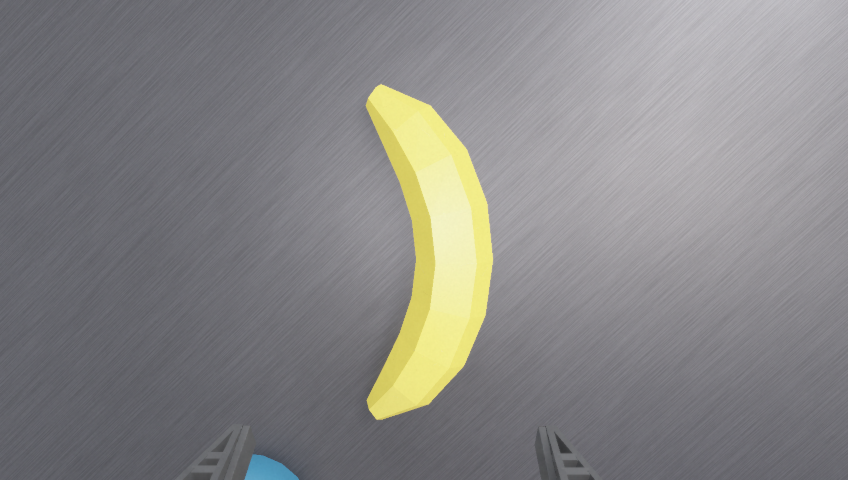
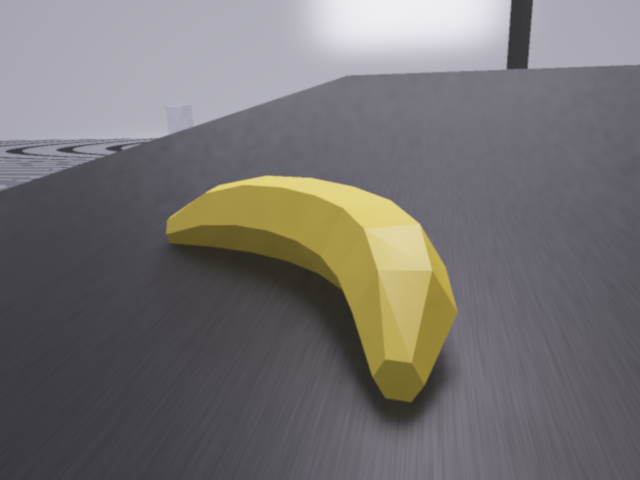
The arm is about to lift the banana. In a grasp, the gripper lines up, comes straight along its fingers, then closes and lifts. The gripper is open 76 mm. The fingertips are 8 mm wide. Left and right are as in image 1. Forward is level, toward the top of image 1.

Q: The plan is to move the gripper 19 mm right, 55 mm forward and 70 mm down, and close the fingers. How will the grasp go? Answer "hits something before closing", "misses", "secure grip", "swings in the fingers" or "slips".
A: secure grip
